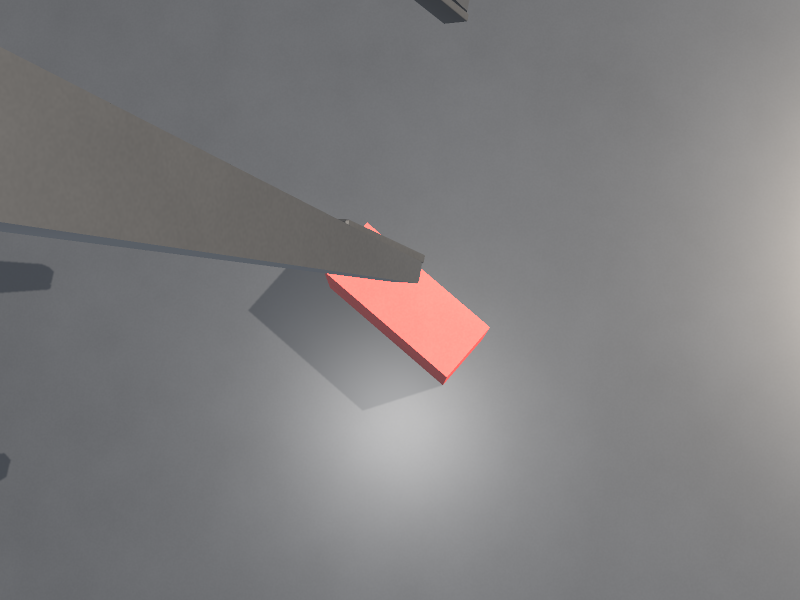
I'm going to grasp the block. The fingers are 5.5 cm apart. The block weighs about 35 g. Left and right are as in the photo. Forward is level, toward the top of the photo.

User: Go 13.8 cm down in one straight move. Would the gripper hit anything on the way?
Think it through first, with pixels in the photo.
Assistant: Path of the gripper's tip: [435, 137] to [422, 253]
Height above the table: 15.3 cm to 1.6 cm
After 11.8 cm, a finger hits the block at [401, 324].
Answer: Yes
